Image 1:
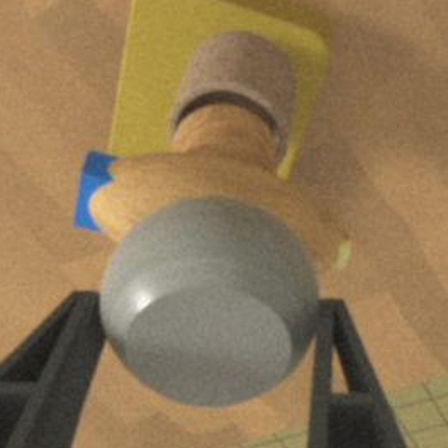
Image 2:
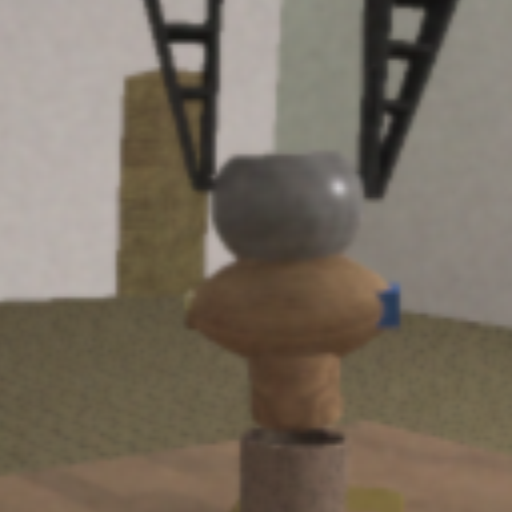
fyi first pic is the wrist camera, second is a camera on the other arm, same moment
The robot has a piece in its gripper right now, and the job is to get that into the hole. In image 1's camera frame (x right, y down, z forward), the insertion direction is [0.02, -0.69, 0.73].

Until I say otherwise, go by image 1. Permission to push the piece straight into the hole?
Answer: Not yet. Swing the piece's rear end 4 deg left and 6 deg to the far side, pivoting on its tip. Then push it straight in.
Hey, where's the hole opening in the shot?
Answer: (228, 137)
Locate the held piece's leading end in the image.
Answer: (225, 149)
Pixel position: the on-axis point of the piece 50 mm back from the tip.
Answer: (215, 268)
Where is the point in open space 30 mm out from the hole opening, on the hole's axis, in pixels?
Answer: (210, 208)
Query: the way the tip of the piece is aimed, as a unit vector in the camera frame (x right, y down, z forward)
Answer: [-0.09, -0.63, 0.77]
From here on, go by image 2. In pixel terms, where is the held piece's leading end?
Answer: (296, 417)
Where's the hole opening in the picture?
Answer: (295, 436)
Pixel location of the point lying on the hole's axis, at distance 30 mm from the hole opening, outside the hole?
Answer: (300, 332)
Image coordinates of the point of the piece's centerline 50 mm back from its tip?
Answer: (289, 242)
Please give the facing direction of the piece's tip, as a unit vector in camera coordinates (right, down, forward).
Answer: [0.03, 0.94, 0.35]
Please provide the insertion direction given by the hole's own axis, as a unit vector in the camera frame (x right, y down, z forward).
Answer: [-0.05, 0.97, 0.25]
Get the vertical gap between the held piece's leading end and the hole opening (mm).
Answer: 5.5 mm
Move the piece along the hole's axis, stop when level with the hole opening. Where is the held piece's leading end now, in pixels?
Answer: (295, 436)
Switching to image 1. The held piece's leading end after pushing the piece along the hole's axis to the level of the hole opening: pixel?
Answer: (228, 137)
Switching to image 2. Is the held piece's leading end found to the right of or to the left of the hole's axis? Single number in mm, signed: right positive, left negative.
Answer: 0.0
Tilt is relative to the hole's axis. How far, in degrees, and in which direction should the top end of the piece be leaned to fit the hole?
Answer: 5° to the right
